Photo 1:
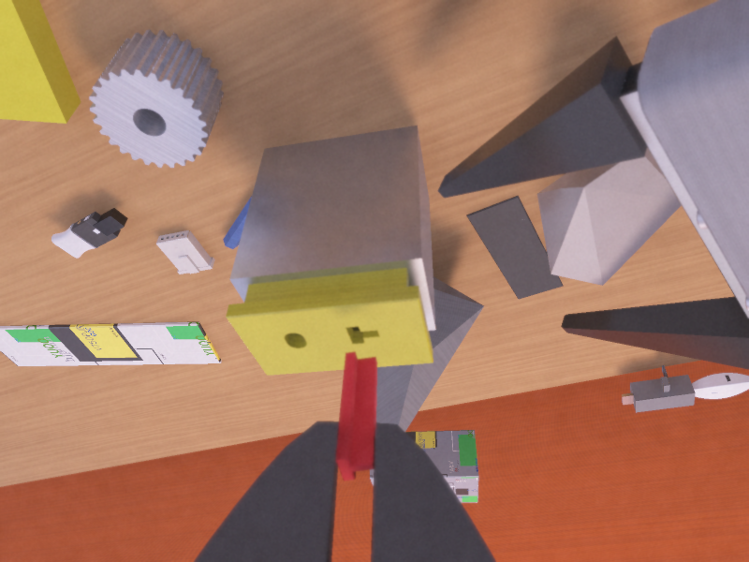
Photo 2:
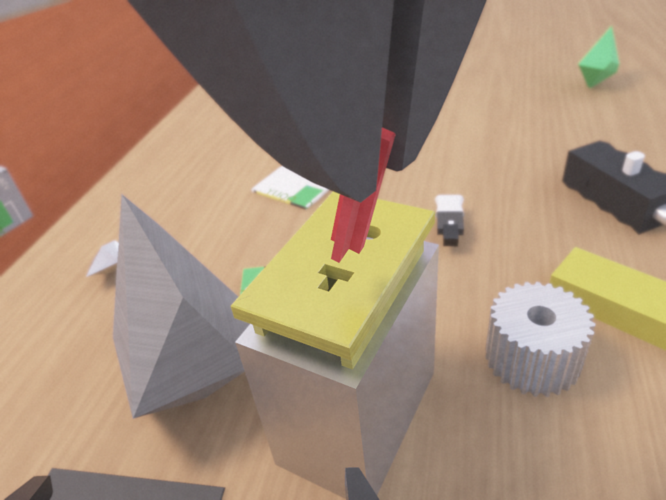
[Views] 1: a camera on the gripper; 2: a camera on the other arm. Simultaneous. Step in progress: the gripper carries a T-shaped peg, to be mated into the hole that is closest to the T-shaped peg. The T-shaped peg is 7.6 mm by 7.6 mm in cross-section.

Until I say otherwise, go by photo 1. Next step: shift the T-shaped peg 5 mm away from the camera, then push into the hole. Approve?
No. Swing the T-shaped peg's back end 17° away from the camera, pivoting on its tip. Then make that move, and guide it straight in.
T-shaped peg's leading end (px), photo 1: (362, 360)
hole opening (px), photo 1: (363, 334)
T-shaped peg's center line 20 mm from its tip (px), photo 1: (359, 417)
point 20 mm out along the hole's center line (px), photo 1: (360, 398)
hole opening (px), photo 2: (331, 278)
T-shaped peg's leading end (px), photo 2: (342, 250)
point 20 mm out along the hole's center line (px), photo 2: (322, 214)
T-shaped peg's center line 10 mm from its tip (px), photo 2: (348, 222)
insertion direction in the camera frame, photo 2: [0.10, 0.77, 0.64]
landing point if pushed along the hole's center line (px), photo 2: (346, 287)
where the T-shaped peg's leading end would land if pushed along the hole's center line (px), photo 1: (364, 324)

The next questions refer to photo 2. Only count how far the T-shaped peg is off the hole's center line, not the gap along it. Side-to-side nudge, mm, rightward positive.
-3 mm

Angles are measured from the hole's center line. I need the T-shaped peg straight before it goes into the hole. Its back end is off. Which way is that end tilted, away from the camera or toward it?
Toward the camera.

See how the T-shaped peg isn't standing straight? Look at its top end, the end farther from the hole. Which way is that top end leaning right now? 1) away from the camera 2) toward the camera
2

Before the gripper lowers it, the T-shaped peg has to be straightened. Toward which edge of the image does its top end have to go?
Left

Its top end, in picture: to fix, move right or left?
left
